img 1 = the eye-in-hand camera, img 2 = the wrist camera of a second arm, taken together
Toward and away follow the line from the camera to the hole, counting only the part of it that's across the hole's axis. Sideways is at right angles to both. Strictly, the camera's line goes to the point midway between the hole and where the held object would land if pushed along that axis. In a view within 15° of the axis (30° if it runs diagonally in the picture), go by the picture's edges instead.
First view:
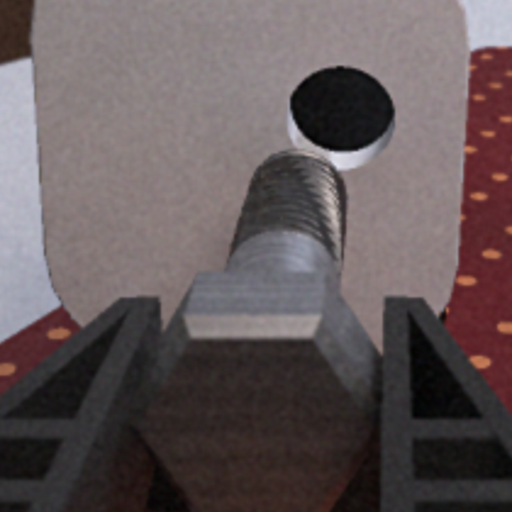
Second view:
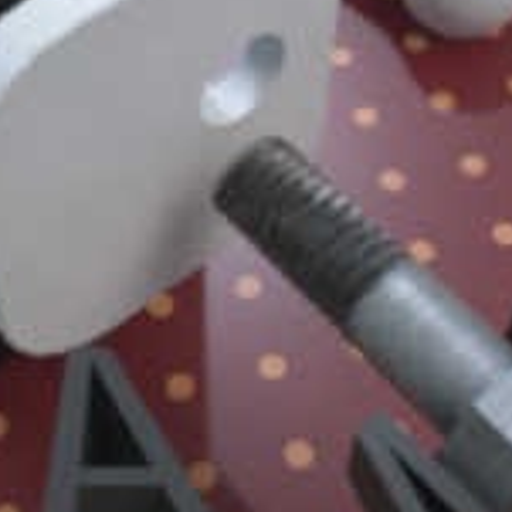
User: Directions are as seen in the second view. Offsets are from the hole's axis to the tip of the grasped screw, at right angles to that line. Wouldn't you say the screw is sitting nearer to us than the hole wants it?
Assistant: No
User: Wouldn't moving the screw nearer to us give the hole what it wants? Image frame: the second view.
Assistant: Yes
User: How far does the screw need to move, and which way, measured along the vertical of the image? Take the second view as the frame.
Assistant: 7.5 mm toward the top
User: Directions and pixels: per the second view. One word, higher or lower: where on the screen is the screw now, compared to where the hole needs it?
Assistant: lower
